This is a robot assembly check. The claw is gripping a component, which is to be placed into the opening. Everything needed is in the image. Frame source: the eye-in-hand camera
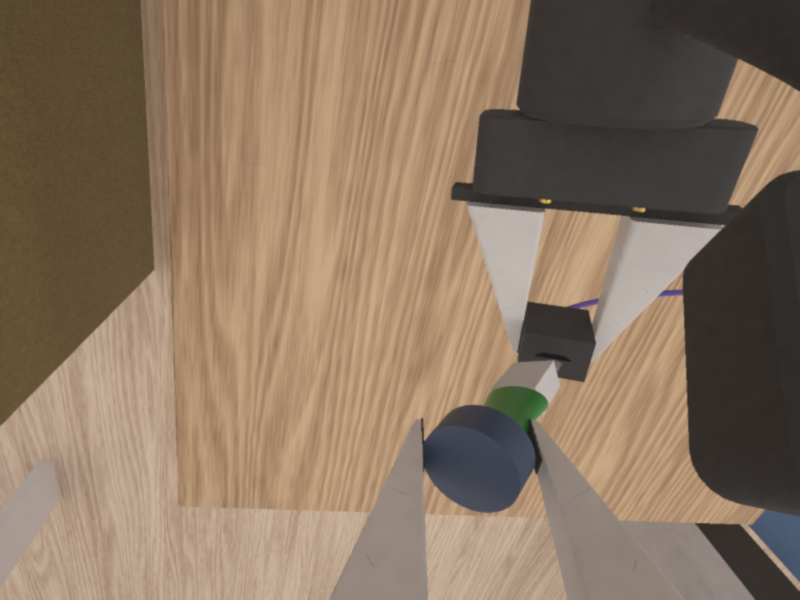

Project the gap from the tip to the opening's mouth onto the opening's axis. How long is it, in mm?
5.4 mm

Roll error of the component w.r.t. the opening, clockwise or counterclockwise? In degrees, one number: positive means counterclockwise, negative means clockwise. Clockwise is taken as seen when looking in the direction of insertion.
25

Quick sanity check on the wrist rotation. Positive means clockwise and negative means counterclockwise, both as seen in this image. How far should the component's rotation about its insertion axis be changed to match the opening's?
25°

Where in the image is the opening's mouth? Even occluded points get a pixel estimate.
x=553, y=356

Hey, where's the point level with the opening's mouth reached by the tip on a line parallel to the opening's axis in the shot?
x=544, y=355

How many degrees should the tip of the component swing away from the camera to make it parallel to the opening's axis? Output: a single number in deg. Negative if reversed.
-14

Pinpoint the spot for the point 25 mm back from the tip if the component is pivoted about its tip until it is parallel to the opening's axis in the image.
x=546, y=400

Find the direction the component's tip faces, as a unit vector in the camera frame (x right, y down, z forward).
[0.55, -0.25, 0.79]

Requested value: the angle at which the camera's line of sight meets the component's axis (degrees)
28

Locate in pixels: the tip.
x=544, y=362
